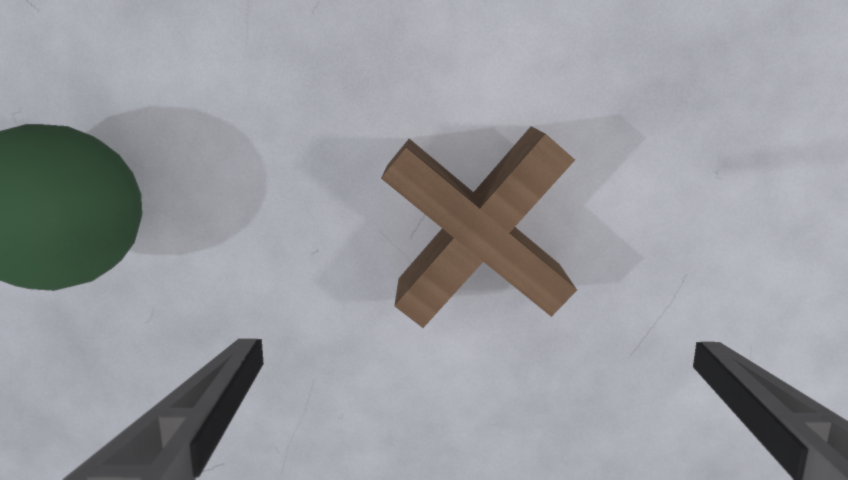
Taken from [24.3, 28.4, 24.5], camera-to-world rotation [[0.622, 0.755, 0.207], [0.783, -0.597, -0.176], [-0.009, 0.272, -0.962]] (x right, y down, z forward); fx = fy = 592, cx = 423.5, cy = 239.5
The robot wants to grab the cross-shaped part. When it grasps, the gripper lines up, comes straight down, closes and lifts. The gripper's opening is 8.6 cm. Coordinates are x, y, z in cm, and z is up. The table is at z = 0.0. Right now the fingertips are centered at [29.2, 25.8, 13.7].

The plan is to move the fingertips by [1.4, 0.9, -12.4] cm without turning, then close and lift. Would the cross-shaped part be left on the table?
No

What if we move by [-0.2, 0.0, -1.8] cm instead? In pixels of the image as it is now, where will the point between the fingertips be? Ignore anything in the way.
[466, 312]

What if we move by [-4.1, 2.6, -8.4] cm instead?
[445, 92]

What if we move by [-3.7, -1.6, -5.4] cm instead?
[337, 201]

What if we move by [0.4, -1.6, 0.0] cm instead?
[428, 413]

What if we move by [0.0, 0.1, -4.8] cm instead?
[468, 271]

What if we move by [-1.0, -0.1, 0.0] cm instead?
[443, 319]
